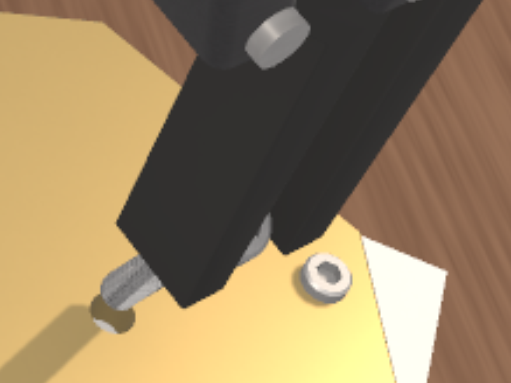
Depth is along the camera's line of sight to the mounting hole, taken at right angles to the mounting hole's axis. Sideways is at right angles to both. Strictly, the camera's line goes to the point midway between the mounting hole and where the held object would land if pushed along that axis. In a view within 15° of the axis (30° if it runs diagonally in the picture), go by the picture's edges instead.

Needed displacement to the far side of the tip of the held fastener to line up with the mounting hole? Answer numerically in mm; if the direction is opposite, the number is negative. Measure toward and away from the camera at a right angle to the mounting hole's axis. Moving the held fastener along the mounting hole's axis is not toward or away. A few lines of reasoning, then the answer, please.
Leading end at (118, 290), mounting hole at (112, 312)
Gap along the axis ≈ 3.1 mm
Pushed straight in, it lands at (108, 307)
Its miss has a component of 2.5 px to the far side
Scale that way ≈ 8.05 px/mm
Offset = 2.5 / 8.05 = 0.3 mm
So: -0.3

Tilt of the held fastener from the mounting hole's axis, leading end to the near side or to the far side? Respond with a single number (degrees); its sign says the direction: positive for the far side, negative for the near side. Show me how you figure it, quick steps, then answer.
Leading end at (118, 290)
10 mm back along its center line: (155, 267)
If it were straight, that would be at (149, 233)
The difference has a component of 22.2 px to the near side
At about 8.15 px/mm, that's 22.2 / 8.15 = 2.7 mm
Its back end leans asin(2.7 / 10) = 16° that way, so its leading end points to the far side
So: 16

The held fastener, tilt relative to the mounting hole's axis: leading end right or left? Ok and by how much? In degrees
left, 12 degrees
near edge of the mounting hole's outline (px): (103, 329)
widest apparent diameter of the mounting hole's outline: 48 px
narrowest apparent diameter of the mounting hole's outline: 38 px
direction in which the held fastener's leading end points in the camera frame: [-0.32, 0.40, 0.86]
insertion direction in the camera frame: [-0.28, 0.68, 0.68]
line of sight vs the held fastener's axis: 25 degrees
